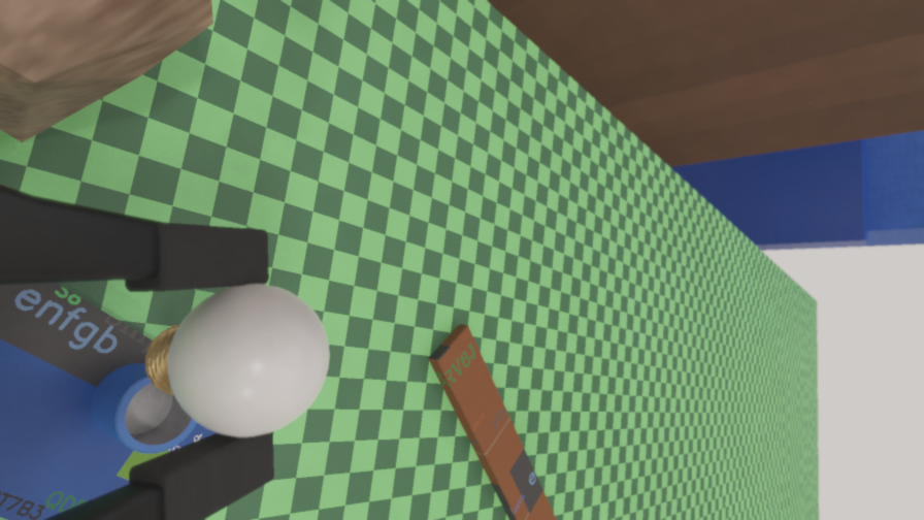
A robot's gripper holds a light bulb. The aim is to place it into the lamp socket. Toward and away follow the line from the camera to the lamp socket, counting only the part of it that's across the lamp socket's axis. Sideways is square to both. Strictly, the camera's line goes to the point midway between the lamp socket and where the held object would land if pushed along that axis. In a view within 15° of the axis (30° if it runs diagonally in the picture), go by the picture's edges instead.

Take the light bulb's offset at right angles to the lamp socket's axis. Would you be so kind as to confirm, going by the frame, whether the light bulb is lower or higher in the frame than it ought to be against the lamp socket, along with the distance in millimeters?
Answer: Higher, 11.3 mm

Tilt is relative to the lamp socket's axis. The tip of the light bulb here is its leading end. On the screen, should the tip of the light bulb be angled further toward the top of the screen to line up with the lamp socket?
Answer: Yes

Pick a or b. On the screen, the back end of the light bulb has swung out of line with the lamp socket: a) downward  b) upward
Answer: b

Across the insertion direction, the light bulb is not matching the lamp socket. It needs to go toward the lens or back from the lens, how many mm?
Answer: Back from the lens, 12.5 mm.

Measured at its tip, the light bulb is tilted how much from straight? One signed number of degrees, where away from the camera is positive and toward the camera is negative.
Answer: +3°

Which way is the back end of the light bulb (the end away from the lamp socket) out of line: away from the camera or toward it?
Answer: Toward it

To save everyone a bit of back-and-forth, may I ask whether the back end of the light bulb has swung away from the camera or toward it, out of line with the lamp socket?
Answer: Toward
